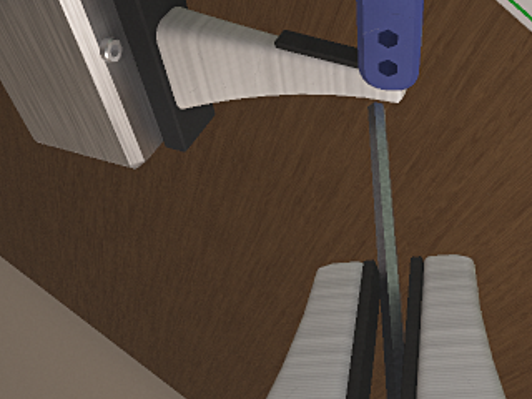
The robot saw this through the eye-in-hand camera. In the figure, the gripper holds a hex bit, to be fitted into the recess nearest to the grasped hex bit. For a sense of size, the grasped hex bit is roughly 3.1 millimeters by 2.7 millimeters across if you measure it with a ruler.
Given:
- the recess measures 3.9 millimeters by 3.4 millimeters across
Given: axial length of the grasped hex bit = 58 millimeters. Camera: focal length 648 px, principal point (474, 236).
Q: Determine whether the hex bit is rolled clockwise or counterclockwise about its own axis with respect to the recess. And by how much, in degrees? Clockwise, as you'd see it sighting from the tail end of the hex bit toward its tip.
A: Unclear from this view: probably between 5° clockwise and 24° counterclockwise. A closer look or another angle would help.
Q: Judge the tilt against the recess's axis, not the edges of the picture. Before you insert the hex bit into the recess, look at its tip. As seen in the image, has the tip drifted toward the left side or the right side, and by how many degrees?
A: The left side, 8 degrees
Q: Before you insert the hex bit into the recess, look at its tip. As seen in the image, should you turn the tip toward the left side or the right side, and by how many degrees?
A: The right side, 8 degrees
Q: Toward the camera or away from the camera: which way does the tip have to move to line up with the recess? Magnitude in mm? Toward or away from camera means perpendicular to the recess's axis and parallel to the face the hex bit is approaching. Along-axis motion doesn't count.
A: Toward, 1 mm
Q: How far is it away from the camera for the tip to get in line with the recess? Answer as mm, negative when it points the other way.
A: -1
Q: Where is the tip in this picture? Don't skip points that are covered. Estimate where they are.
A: (376, 107)
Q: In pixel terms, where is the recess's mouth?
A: (387, 68)
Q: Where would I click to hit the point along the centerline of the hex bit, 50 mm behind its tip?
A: (396, 365)
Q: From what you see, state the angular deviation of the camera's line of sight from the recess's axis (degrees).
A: 37°
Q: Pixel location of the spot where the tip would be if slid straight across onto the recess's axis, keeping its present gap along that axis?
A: (382, 106)
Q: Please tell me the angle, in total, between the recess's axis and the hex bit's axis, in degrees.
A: 8°
